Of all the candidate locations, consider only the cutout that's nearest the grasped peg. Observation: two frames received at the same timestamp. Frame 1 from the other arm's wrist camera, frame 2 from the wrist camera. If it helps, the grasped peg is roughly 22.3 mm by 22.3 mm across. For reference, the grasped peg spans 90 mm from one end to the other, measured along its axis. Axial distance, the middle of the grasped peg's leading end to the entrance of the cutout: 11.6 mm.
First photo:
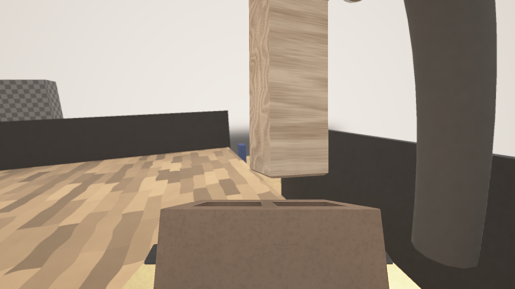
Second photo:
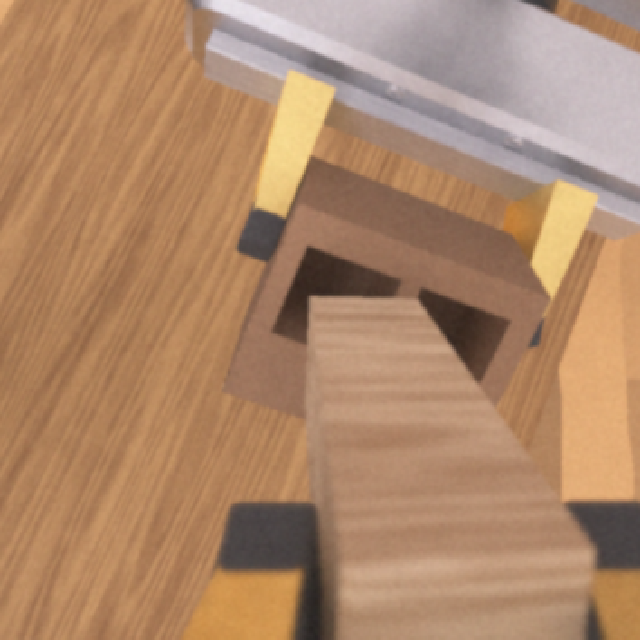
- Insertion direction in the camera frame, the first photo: [0.00, 0.98, -0.21]
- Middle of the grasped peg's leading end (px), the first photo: (285, 172)

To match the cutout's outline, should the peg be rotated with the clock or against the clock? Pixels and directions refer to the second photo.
with

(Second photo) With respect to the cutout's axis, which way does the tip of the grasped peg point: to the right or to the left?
Left

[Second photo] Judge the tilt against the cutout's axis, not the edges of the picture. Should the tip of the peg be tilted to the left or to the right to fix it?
The tip should be tilted to the right.
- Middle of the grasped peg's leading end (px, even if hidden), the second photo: (360, 349)
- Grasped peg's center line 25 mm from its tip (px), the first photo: (285, 108)
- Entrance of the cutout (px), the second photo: (336, 306)

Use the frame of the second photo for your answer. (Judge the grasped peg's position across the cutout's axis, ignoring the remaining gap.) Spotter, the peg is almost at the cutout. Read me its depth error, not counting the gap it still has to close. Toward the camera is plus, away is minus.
-4 mm

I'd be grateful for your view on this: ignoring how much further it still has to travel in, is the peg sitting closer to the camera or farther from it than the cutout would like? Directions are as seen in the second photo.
farther
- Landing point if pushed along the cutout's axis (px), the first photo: (286, 203)
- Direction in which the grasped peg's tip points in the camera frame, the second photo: [-0.15, -0.04, 0.99]
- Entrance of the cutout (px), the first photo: (305, 203)
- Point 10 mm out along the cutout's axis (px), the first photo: (303, 176)

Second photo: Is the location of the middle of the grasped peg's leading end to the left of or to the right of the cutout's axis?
Right

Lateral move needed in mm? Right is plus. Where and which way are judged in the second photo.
-5 mm

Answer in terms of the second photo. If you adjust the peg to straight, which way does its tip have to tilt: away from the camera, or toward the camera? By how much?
Toward the camera, 12 degrees
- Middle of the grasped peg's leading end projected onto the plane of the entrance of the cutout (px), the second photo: (360, 322)
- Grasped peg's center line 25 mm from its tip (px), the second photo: (375, 395)

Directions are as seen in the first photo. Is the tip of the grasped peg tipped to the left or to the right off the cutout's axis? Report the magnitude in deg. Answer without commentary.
2° left

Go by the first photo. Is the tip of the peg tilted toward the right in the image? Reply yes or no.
no
